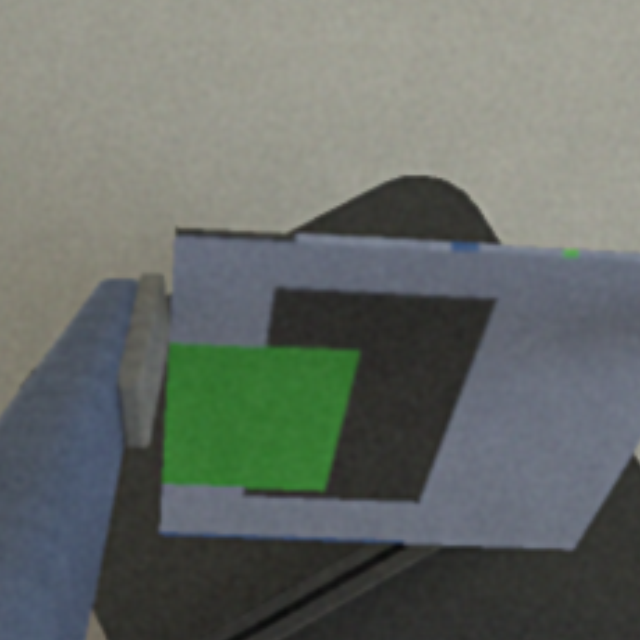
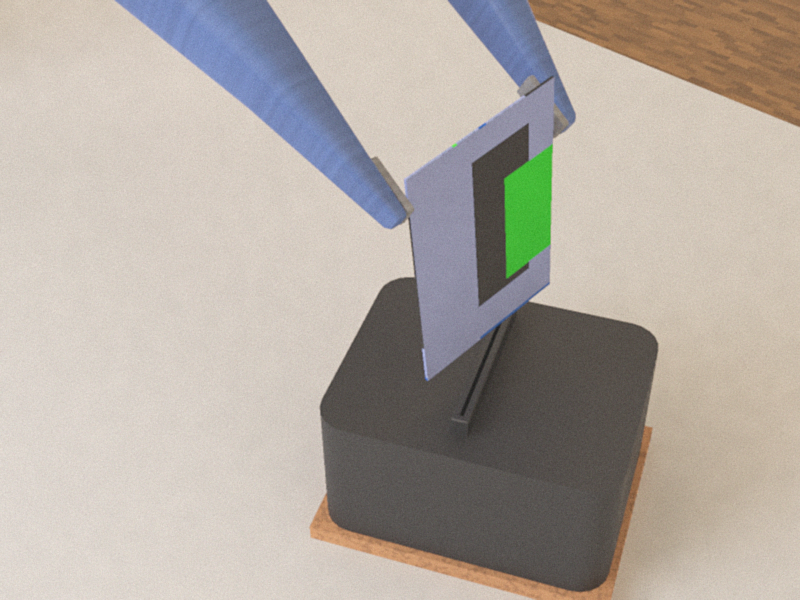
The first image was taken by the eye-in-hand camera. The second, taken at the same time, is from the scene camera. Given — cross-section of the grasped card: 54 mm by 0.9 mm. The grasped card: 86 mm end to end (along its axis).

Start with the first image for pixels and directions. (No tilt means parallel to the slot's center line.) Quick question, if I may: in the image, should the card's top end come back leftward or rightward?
It should come back 9° leftward.

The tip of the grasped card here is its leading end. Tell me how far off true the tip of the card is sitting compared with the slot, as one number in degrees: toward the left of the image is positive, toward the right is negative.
9°

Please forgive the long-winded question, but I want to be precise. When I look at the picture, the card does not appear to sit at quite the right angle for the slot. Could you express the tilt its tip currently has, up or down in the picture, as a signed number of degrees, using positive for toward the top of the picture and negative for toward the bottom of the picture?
-4°

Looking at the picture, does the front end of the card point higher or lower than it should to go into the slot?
lower

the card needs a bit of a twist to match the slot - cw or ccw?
ccw

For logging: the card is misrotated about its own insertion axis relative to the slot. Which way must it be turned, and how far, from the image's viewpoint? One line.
counterclockwise 29 degrees

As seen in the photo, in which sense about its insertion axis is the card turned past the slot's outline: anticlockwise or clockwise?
clockwise

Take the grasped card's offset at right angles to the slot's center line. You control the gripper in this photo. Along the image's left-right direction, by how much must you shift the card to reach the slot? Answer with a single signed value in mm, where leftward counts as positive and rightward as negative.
-1.4 mm
